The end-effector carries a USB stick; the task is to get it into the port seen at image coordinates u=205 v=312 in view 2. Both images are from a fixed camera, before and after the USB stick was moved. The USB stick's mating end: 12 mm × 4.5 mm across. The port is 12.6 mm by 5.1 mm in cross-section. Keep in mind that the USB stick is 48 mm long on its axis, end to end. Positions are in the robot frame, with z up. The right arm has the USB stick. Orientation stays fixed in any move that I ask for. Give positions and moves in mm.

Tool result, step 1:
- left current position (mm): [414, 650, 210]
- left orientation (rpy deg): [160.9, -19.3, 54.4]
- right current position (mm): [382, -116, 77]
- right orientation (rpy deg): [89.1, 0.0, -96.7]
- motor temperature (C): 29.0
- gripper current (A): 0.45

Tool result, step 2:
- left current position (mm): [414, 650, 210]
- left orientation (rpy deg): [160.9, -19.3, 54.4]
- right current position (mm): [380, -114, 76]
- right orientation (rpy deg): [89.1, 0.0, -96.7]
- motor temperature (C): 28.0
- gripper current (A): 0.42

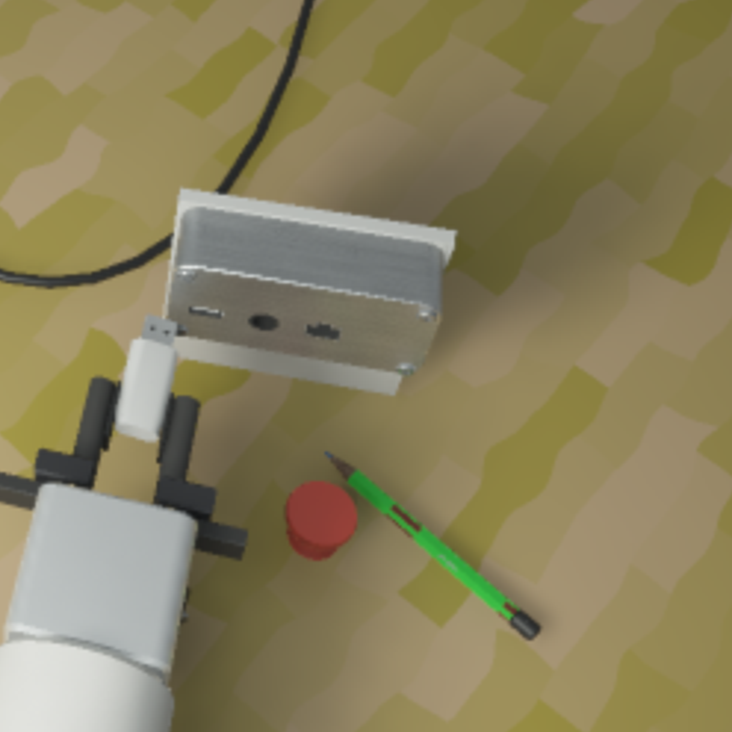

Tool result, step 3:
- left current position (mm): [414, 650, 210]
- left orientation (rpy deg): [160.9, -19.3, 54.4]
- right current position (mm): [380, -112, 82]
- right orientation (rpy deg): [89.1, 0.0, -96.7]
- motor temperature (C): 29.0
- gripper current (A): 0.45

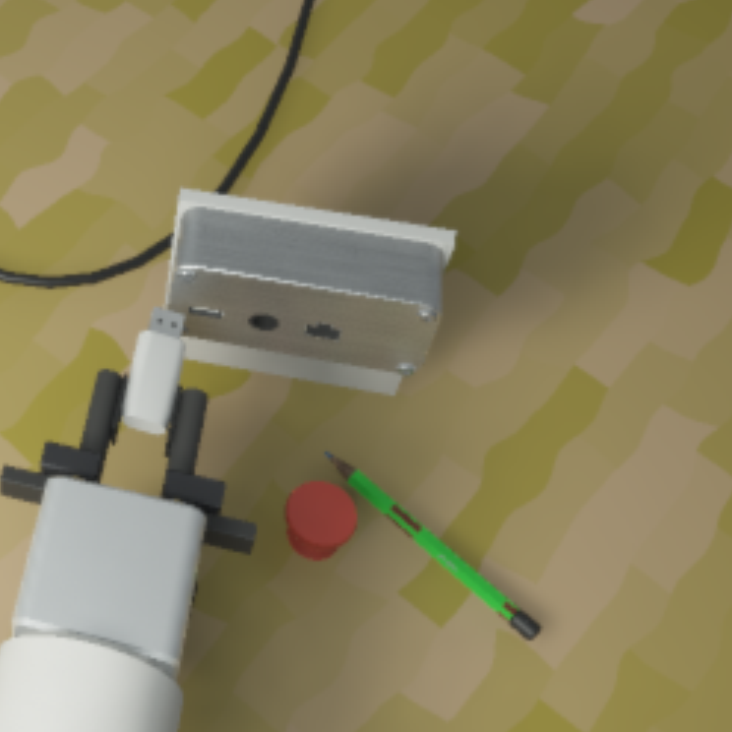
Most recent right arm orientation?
[89.1, 0.0, -96.7]
